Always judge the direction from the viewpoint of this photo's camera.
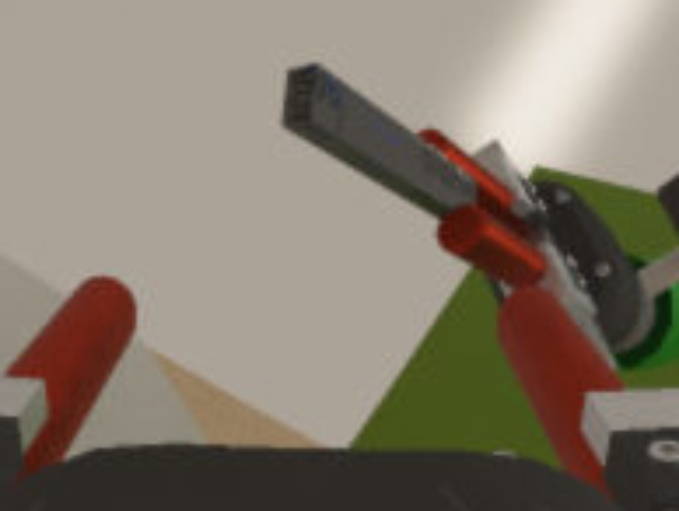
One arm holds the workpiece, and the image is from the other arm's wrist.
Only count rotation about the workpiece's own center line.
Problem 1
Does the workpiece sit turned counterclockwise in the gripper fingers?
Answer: no

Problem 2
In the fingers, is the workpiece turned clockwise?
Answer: yes
